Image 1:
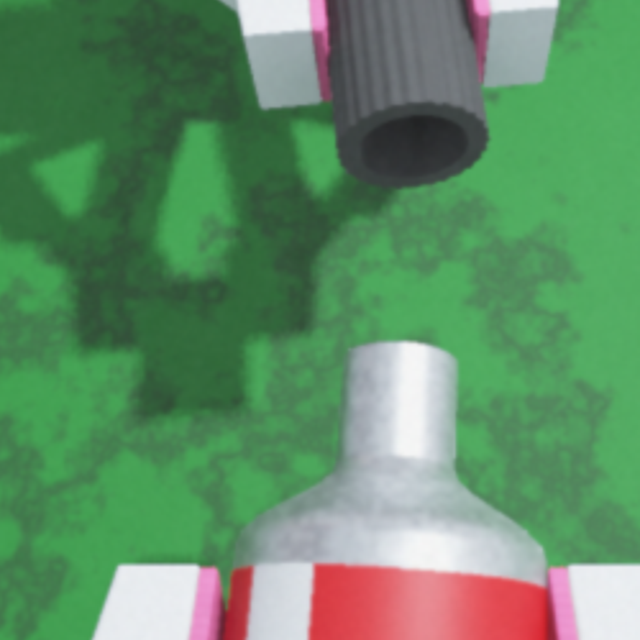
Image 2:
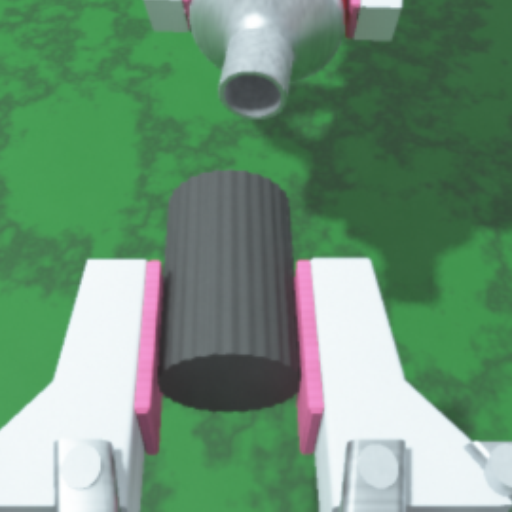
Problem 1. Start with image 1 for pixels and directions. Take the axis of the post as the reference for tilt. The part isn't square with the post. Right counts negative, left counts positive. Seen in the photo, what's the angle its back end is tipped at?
9°
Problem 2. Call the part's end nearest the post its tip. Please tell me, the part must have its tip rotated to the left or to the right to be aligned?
To the left.
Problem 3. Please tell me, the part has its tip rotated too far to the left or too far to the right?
Too far to the right.
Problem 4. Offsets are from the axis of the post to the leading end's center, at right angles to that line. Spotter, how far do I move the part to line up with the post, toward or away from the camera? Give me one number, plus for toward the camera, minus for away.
-1.6 mm
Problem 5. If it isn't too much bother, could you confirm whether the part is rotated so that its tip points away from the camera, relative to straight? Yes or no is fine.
No
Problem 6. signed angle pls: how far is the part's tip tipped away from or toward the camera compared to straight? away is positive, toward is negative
-3°
